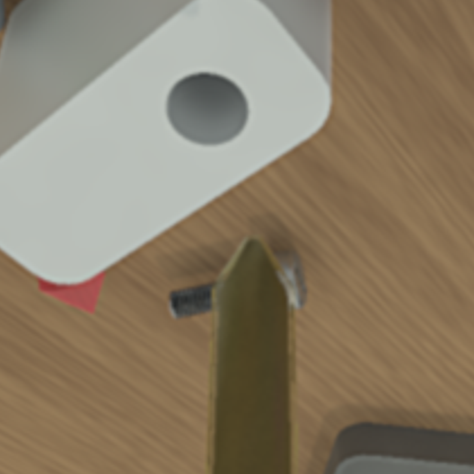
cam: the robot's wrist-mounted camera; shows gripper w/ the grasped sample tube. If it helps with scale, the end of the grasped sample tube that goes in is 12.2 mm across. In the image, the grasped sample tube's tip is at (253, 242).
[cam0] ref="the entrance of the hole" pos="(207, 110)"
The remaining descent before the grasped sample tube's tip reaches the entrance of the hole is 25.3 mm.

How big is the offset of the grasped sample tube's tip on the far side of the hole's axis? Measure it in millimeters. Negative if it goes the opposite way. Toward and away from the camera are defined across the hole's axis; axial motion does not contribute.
+3.6
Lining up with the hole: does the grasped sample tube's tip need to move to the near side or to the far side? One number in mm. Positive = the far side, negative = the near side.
-3.6
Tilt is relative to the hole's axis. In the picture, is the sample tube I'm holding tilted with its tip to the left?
Yes
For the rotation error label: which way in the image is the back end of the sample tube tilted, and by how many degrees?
Right, 1.7°
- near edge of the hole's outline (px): (208, 72)
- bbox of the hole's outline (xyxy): [165, 72, 248, 145]
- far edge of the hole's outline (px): (205, 145)
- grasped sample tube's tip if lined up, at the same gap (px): (197, 219)
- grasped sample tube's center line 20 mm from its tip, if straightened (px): (248, 341)
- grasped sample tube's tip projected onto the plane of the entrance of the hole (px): (259, 133)
